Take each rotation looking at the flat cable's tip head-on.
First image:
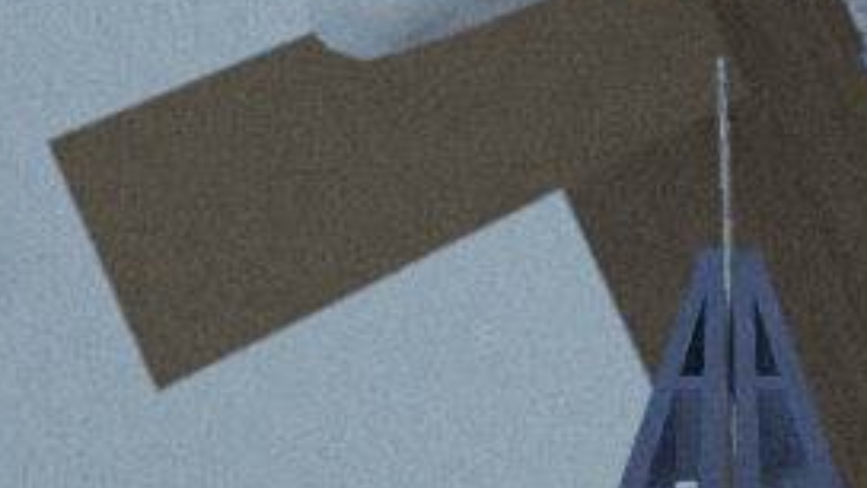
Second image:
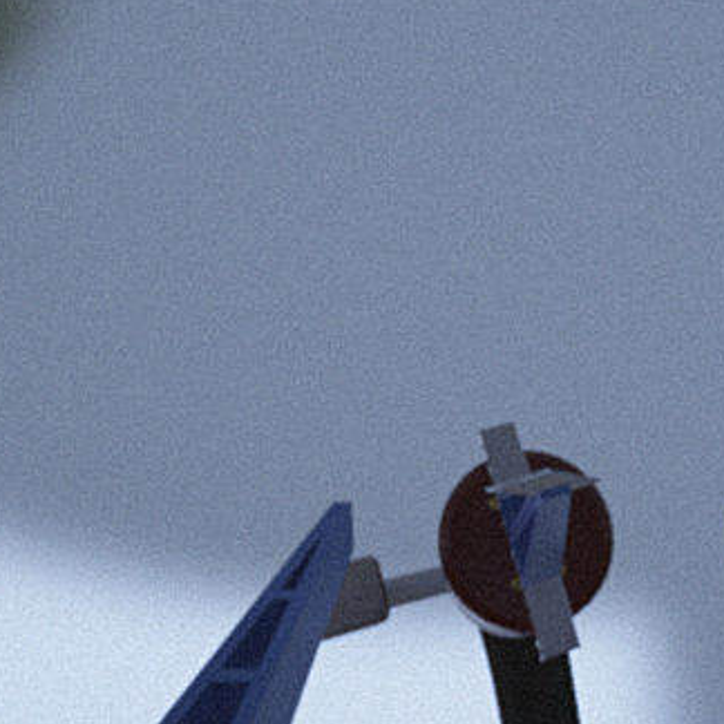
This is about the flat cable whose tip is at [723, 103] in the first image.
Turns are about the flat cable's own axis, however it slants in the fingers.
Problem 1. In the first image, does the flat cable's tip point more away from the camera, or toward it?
away
